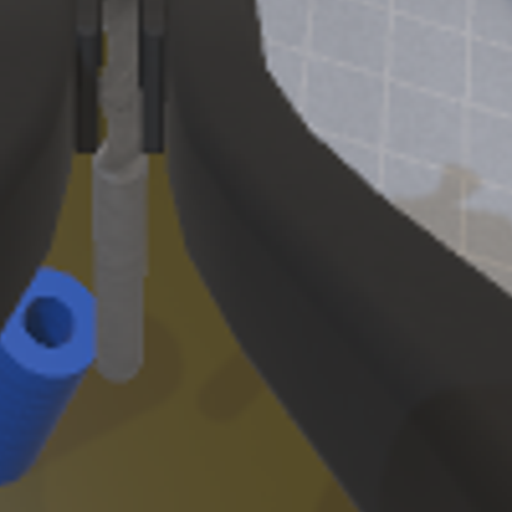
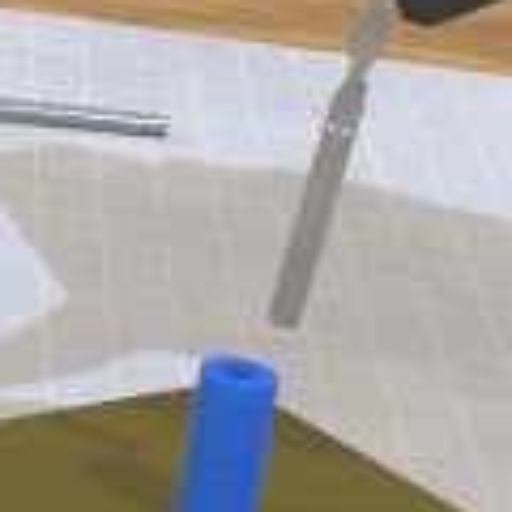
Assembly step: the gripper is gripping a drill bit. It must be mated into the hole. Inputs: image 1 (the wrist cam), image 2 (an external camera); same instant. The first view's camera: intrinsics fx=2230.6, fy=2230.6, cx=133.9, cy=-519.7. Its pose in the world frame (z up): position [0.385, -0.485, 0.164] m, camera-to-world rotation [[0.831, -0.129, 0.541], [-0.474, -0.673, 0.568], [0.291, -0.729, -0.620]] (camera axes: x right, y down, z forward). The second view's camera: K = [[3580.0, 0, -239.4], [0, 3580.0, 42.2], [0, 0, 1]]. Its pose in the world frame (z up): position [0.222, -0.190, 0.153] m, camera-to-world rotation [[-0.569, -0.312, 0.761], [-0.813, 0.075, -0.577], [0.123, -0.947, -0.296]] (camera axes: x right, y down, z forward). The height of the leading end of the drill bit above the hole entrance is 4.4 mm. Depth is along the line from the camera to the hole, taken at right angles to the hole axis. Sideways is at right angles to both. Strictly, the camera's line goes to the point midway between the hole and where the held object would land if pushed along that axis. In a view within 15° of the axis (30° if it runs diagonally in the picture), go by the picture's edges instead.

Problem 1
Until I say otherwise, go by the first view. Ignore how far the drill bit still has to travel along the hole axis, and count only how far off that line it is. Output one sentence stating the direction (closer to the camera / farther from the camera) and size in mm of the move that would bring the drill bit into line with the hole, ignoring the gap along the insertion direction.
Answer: Move it 2.4 mm farther from the camera.
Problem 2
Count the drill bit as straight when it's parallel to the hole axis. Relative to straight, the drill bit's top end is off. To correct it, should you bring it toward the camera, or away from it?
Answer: away
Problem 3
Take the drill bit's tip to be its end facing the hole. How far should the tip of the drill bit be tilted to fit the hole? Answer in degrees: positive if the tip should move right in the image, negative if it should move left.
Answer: -14.4°
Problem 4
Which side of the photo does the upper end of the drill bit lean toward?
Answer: The left.
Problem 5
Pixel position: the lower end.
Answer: [118, 360]
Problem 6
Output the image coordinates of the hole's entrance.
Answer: [49, 321]
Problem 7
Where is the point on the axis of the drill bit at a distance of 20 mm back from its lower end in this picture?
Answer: [119, 200]
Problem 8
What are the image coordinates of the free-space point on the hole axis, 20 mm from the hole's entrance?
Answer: [131, 169]
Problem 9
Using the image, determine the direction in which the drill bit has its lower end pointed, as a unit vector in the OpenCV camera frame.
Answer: [-0.01, 0.76, 0.65]
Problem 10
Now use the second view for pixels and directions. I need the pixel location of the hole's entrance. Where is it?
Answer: [239, 372]
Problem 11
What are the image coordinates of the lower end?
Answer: [282, 320]
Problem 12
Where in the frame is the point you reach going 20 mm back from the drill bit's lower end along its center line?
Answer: [330, 161]
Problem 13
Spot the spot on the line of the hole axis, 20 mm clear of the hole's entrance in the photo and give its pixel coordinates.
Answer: [272, 185]
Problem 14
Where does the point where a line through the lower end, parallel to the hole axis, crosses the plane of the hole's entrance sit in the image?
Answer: [275, 361]
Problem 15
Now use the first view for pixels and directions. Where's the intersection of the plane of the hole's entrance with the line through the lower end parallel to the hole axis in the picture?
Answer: [99, 391]
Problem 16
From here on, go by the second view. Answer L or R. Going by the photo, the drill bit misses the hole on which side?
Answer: R
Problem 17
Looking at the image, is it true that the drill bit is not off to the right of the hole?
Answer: No
